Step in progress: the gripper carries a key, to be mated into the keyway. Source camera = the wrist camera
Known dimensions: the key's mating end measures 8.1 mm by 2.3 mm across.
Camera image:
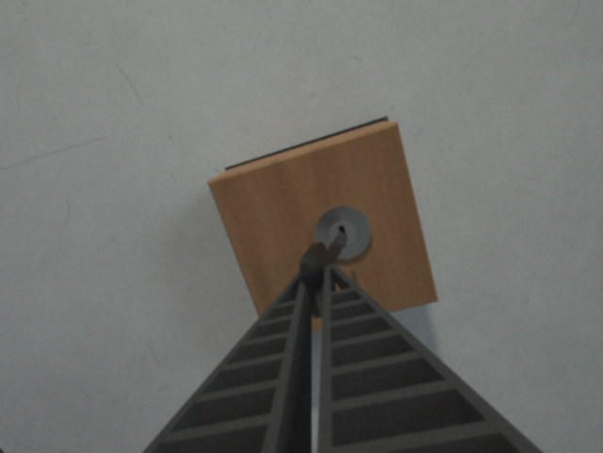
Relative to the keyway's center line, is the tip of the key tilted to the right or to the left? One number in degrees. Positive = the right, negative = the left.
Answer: 15

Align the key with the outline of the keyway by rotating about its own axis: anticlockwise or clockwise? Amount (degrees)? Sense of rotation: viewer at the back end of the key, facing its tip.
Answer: Anticlockwise, 2°

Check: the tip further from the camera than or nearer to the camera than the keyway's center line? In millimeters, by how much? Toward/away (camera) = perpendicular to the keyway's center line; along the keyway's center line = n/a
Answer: Nearer, 1 mm
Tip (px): (343, 238)
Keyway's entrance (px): (342, 233)
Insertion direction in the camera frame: [0.05, -0.28, 0.96]
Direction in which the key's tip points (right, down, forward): [0.31, -0.32, 0.90]
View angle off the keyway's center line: 18°
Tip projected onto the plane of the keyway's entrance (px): (342, 232)
